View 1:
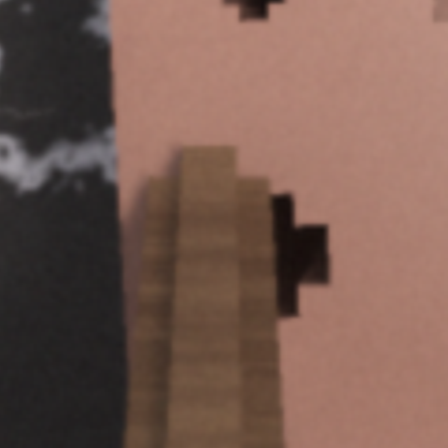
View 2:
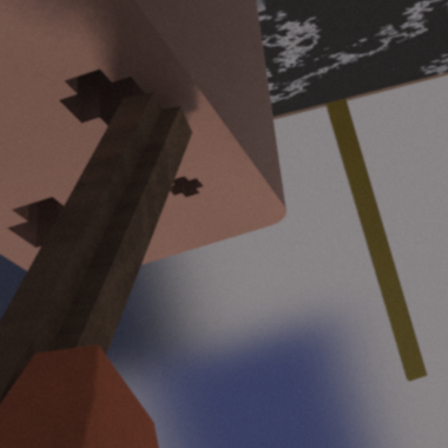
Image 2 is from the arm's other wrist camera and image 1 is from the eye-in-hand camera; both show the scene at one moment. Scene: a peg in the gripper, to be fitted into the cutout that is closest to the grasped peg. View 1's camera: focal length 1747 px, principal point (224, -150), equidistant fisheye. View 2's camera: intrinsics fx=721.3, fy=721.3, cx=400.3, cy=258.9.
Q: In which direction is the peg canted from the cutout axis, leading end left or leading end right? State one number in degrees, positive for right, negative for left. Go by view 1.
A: -7
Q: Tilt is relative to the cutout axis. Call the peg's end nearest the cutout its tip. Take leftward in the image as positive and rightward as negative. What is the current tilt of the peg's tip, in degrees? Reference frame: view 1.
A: 7°
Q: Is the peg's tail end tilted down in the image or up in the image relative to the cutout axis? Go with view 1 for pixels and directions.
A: down
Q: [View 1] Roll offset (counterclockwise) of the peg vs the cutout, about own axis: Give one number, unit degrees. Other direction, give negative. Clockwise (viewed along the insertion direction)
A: -4
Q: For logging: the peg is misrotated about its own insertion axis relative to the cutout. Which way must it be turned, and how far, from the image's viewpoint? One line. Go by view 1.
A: counterclockwise 4 degrees
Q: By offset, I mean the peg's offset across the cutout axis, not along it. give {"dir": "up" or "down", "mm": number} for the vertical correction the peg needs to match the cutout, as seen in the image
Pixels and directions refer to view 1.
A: {"dir": "down", "mm": 6}
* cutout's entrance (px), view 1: (266, 256)
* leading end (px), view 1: (209, 200)
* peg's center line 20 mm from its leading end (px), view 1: (207, 304)
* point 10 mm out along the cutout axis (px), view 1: (254, 271)
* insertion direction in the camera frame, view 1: [0.13, 0.10, 0.99]
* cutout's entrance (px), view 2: (105, 100)
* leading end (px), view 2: (153, 125)
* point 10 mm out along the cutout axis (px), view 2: (105, 151)
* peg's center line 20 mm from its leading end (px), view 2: (117, 202)
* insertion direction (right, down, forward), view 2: [-0.19, -0.85, 0.48]
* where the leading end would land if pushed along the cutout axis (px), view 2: (153, 114)
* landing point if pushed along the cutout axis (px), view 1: (213, 198)
